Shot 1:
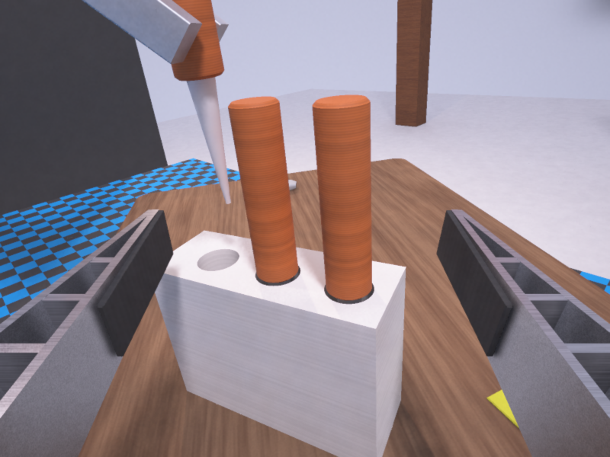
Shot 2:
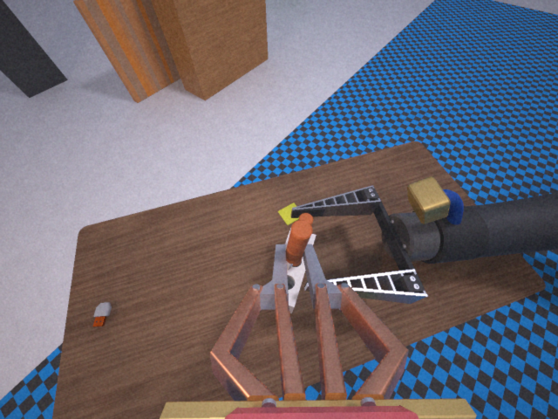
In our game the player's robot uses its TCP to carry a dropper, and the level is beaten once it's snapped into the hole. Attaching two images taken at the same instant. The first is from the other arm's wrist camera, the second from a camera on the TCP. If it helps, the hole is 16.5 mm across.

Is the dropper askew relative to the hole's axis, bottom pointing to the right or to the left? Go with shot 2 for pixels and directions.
left
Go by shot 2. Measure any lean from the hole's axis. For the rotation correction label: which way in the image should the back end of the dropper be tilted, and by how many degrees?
Left, 3.6°
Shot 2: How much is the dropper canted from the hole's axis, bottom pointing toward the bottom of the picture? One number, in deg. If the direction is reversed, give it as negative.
-0.1
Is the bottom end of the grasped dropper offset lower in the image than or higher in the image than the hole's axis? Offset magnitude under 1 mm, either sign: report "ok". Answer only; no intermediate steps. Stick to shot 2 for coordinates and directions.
higher
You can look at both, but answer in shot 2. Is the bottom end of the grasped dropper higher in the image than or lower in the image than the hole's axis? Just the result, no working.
higher
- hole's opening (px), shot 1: (218, 259)
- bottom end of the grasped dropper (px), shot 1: (228, 202)
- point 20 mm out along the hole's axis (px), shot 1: (208, 213)
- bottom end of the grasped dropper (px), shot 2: (288, 269)
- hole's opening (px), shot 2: (287, 282)
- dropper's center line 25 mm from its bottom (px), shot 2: (290, 262)
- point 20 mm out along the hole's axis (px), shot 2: (288, 278)
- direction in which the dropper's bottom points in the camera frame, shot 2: [-0.05, 0.50, 0.86]
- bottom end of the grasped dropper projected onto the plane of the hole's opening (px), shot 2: (287, 274)
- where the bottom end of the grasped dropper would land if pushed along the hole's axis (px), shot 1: (239, 259)
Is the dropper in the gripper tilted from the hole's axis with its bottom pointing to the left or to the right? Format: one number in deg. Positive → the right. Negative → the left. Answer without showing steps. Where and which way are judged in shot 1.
+1.5
